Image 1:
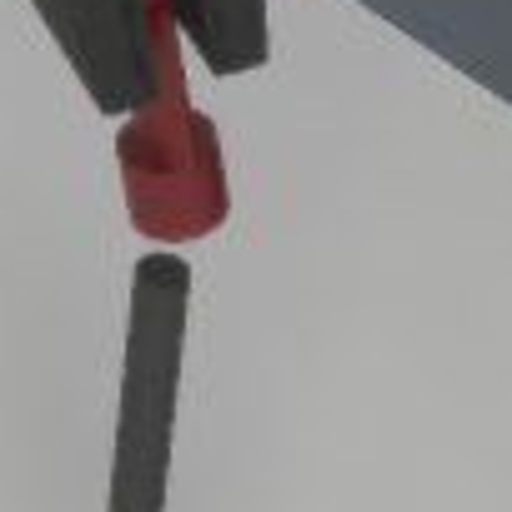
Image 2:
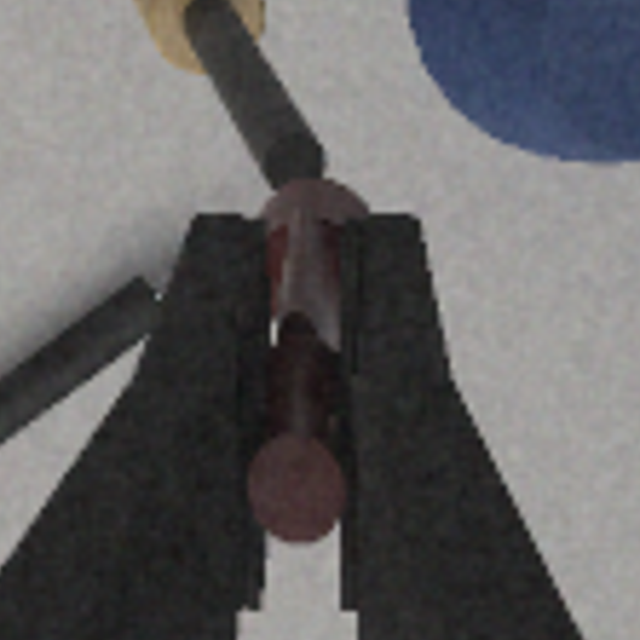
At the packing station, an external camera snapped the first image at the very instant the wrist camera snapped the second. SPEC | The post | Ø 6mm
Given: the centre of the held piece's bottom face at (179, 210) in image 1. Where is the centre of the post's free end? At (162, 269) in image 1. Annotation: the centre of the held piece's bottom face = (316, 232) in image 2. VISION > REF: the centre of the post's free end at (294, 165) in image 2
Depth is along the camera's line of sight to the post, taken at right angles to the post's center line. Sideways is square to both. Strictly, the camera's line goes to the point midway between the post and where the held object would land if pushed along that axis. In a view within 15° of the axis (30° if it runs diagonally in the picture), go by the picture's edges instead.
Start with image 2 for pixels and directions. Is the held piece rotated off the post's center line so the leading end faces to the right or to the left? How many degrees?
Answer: right, 12°
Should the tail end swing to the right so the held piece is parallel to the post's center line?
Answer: yes
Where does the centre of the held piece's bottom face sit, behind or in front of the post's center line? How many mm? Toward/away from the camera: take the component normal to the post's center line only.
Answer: behind, 2 mm
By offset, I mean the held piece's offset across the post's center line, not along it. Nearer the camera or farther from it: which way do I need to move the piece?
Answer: Nearer the camera.
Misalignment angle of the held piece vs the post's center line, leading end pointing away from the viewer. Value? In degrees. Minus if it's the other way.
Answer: 7
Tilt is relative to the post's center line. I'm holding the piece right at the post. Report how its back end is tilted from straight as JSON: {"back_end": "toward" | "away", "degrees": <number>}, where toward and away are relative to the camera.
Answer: {"back_end": "toward", "degrees": 7}
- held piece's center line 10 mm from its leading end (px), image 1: (166, 138)
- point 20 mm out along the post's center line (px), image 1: (180, 116)
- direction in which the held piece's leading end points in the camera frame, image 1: [0.20, 0.79, 0.57]
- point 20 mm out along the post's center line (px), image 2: (343, 247)
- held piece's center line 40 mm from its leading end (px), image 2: (300, 436)
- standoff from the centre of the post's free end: 10 mm
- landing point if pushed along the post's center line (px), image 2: (293, 193)
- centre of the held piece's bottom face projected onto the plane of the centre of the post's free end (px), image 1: (170, 285)
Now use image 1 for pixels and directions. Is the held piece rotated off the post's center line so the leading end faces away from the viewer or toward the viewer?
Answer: away
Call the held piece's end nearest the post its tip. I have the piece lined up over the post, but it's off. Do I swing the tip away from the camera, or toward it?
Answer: Toward the camera.
